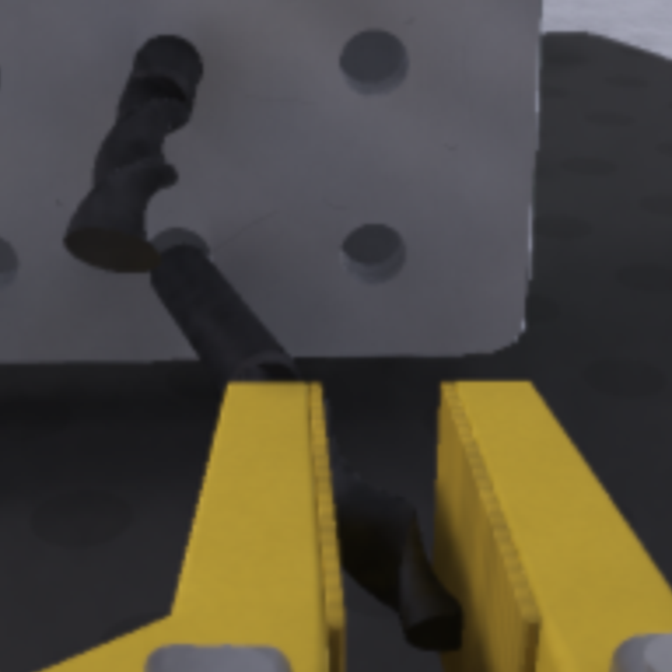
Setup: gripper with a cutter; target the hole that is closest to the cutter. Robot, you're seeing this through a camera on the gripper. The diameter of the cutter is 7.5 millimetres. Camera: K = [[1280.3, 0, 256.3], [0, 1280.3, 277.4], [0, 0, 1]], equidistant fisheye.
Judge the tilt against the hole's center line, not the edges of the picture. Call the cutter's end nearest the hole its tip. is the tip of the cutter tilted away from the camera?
yes

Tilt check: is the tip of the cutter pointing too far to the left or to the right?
left

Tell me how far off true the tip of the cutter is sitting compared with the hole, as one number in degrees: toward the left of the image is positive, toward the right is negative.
18°

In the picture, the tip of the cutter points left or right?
left
